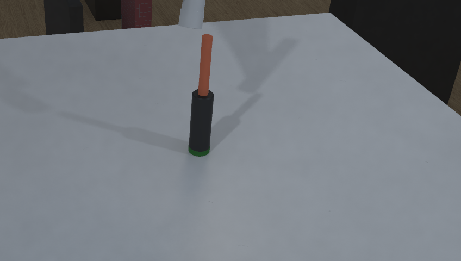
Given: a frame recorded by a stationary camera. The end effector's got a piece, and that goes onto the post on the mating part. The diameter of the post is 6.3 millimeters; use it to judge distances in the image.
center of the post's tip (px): (207, 36)
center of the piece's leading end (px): (190, 27)
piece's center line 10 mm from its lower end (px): (192, 10)
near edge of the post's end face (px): (207, 38)
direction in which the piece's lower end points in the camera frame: [-0.16, 0.97, 0.20]
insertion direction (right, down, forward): [-0.09, 0.84, 0.54]
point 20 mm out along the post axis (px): (209, 4)
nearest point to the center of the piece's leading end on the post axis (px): (207, 30)
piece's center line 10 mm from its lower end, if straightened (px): (191, 11)
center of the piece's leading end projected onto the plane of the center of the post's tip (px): (189, 33)
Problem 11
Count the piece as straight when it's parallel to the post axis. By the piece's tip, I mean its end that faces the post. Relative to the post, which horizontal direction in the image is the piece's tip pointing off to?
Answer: Left
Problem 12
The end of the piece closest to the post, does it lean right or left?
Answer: It leans left.
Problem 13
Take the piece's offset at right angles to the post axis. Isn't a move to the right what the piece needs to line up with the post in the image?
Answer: Yes
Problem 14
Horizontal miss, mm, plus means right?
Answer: -10.4 mm
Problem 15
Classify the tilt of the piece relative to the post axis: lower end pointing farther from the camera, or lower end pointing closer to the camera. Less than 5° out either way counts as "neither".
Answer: closer
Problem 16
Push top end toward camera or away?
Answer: toward
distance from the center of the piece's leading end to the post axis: 1.05 cm
